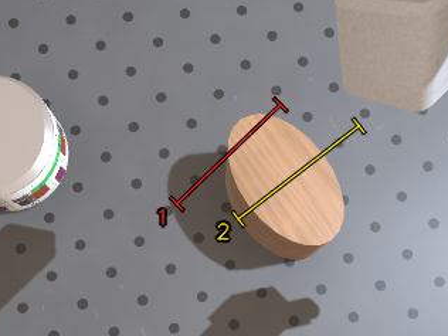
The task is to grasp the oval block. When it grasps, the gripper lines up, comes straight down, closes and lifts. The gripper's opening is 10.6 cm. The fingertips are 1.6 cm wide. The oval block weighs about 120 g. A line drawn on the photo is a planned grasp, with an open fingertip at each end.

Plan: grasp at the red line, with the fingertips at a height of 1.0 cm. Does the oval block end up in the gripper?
No
